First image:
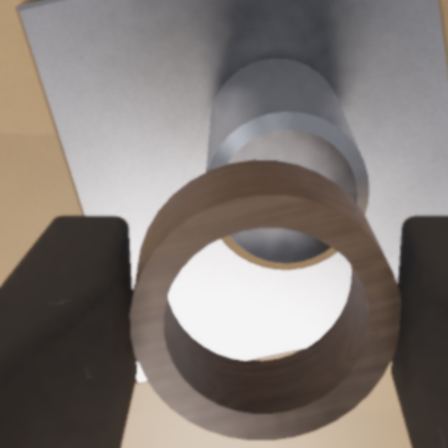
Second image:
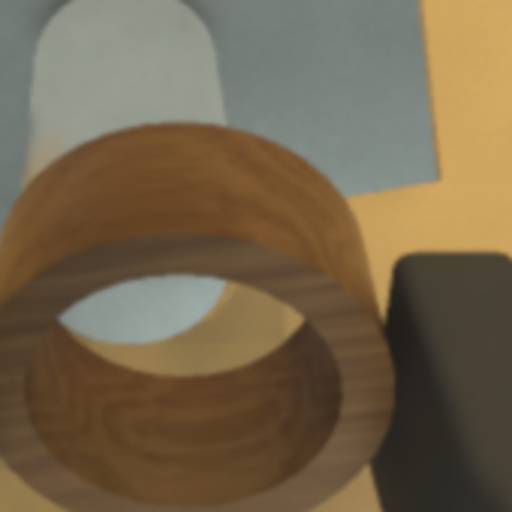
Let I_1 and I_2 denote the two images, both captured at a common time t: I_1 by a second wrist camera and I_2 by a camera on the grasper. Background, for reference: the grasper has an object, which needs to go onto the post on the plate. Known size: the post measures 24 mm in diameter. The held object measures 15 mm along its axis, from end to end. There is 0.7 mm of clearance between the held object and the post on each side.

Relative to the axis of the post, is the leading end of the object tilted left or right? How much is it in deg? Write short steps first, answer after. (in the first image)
Leading end at (258,278)
10 mm back along its center line: (263,308)
If it were straight, that would be at (260,308)
The difference has a component of 3.3 px right
At about 7.79 px/mm, that's 3.3 / 7.79 = 0.4 mm
Its back end leans asin(0.4 / 10) = 2° that way, so its leading end points left
Final answer: 2° left
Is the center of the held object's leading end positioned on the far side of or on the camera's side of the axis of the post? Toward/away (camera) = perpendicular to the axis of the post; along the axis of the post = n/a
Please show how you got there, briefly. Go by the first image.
The first image: leading end at (258,278), post at (287,198)
The second image: leading end at (179,273), post at (129,270)
Let g be the gap along the axis, d the offset away from the first image's camera, and s the offset to the right in the first image
s ≈ -5.2 mm
In the first image it looks 10.1 mm out along the axis: 0.32 g + 0.95 d + 0.05 s = 10.1
In the second image it looks 0.4 mm out along the axis: 0.64 g - 0.76 d + 0.06 s = 0.4
Solving: g = 10.0 mm, d = 7.5 mm
Final answer: far side
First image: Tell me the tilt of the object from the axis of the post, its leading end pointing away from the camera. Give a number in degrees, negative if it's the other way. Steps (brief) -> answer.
If it were straight, the object would be seen about 23° from end-on
It's seen about 23° from end-on
Its back end leans 23 - 23 = 0°
Final answer: 0
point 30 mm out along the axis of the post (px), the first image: (300,281)
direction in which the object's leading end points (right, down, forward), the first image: [-0.06, -0.44, 0.90]
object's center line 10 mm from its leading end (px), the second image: (181,352)
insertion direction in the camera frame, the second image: [0.01, -0.48, 0.88]
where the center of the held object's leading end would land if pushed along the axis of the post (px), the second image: (174,207)
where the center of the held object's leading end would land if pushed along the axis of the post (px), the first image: (257,251)
